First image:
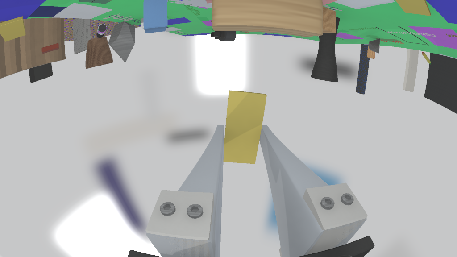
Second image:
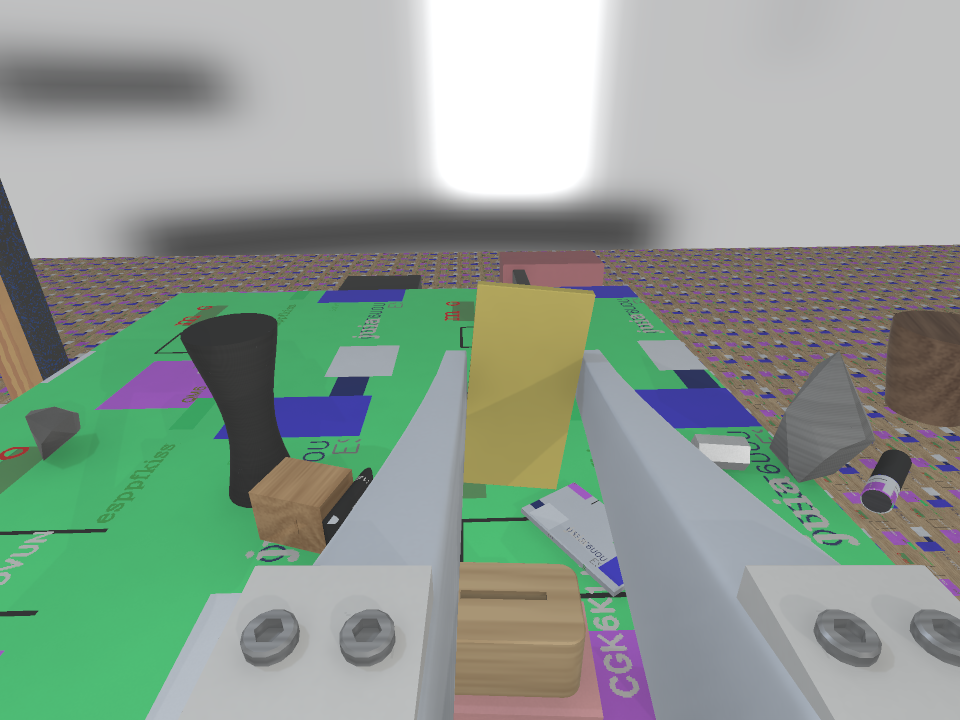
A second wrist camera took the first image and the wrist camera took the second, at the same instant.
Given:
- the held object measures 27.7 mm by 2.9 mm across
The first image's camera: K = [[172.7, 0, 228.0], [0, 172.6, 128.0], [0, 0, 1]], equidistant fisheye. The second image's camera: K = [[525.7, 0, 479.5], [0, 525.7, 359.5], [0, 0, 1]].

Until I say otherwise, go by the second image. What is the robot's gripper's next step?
Tilt the held object's rear end 5.6° left and 2.4° away from the camera, pivoting on its leading end. Move the held object 0.7 mm left. Then push it straight in.
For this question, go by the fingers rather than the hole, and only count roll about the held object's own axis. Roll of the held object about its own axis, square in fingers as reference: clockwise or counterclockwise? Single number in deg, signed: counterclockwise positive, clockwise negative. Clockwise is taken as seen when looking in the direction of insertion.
-0.1
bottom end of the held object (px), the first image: (247, 92)
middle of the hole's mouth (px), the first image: (249, 29)
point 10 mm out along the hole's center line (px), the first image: (249, 43)
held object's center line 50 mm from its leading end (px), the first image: (240, 152)
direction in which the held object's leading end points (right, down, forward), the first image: [0.09, -0.92, -0.38]
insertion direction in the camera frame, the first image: [-0.01, -0.91, -0.43]
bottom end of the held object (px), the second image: (507, 482)
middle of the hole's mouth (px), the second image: (503, 595)
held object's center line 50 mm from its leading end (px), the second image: (530, 324)
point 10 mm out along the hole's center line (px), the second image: (503, 572)
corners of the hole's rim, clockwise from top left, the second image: (460, 590), (546, 591), (547, 600), (460, 598)
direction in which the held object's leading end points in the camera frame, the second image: [-0.09, 0.88, 0.47]
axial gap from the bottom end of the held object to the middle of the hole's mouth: 45.4 mm
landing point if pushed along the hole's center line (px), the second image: (505, 595)
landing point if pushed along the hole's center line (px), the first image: (248, 29)
